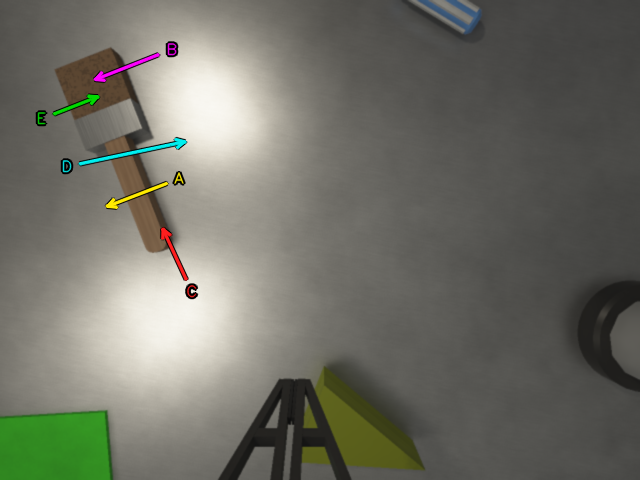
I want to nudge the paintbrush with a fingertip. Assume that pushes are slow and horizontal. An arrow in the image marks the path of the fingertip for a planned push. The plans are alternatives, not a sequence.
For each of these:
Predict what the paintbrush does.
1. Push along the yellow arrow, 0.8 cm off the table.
It slides, and turns clockwise by about 25° (seen from above).
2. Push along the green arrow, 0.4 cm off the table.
It slides, and turns clockwise by about 15° (seen from above).
